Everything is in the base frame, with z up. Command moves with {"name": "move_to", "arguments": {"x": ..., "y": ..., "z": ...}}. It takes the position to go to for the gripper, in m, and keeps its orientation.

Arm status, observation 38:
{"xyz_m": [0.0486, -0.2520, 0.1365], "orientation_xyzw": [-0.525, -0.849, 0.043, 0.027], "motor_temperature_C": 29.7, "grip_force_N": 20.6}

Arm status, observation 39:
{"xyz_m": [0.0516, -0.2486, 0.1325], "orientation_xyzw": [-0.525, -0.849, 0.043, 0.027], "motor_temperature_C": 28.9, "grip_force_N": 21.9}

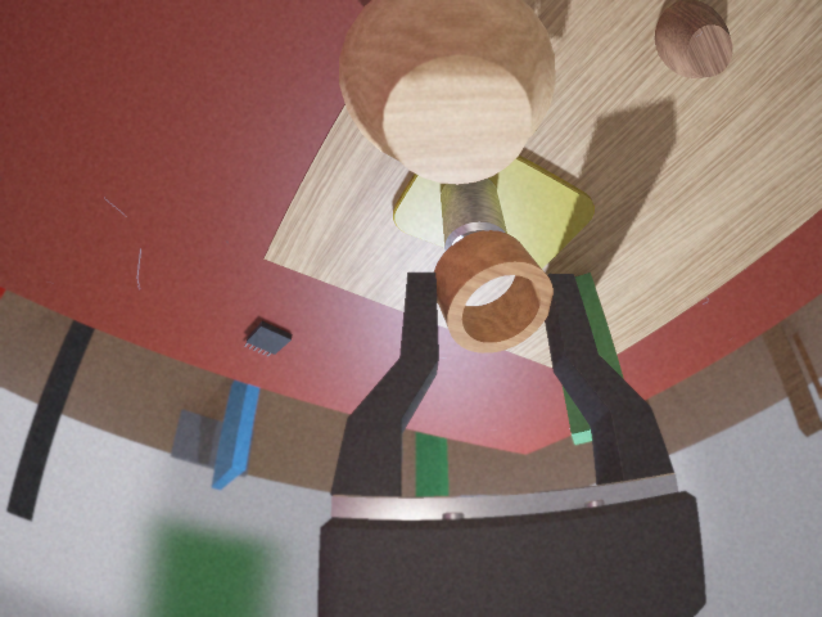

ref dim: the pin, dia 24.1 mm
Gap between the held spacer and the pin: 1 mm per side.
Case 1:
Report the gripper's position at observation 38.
[0.0486, -0.2520, 0.1365]
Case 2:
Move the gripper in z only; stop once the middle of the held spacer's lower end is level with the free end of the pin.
{"name": "move_to", "arguments": {"x": 0.0516, "y": -0.2486, "z": 0.1199}}
